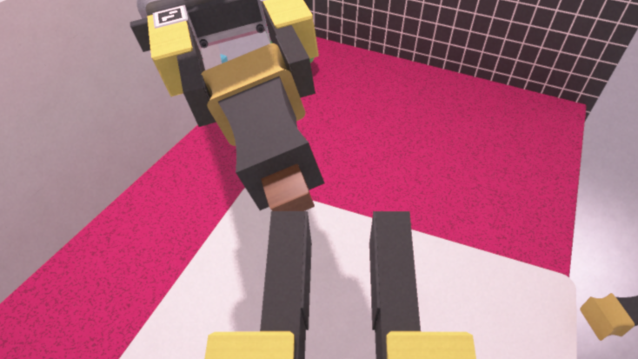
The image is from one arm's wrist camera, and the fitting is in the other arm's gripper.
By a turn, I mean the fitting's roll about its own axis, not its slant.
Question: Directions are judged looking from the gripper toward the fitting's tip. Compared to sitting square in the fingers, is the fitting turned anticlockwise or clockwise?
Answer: Clockwise
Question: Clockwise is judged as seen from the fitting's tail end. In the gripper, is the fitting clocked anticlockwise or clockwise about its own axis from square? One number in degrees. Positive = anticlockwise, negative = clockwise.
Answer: -8
